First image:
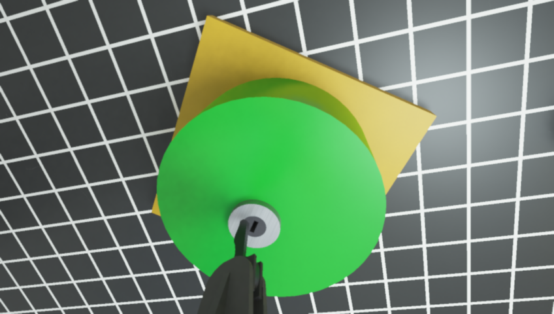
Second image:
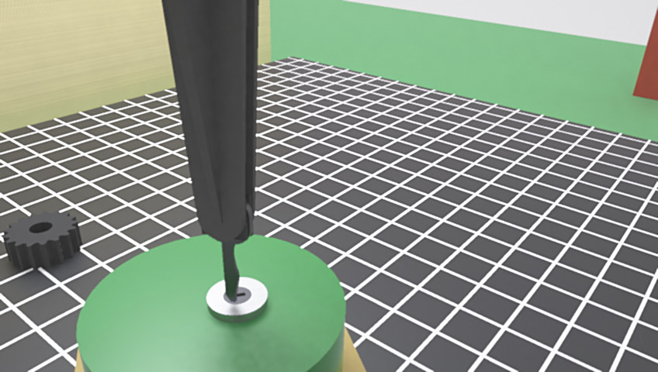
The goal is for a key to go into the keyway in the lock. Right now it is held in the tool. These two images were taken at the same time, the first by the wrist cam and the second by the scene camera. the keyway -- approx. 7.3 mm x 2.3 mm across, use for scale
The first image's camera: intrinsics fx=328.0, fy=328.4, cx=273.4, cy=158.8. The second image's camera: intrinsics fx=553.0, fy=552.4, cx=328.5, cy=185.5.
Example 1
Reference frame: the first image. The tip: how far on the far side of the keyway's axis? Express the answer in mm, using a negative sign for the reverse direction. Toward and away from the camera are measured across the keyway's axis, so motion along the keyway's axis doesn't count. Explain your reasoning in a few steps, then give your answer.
The first image: tip at (242, 221), keyway at (253, 226)
The second image: tip at (233, 300), keyway at (237, 295)
Let g be the gap along the axis, d the offset away from the first image's camera, and s the offset to the right in the first image
s ≈ -6.2 mm
In the first image it looks -1.1 mm out along the axis: 0.6 g + 0.8 d + 0.02 s = -1.1
In the second image it looks -1.6 mm across the axis (right is positive): 0.98 d - 0.2 s = -1.6
Solving: g = 2.2 mm, d = -2.9 mm
=> -2.9
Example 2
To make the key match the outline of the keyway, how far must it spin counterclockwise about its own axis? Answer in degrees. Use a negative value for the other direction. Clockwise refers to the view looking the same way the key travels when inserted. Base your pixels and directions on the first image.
36
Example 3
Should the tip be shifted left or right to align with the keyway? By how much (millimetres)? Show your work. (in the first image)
Tip at (242, 221), keyway at (253, 226)
Gap along the axis ≈ 2.4 mm
Pushed straight in, it lands at (243, 218)
Its miss has a component of 12.1 px left
Scale that way ≈ 1.95 px/mm
Offset = 12.1 / 1.95 = 6.2 mm
=> 6.2 mm right
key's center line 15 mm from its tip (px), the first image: (240, 241)
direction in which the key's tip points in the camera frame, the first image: [0.00, -0.45, 0.89]
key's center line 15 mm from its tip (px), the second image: (231, 270)
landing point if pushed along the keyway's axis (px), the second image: (234, 305)
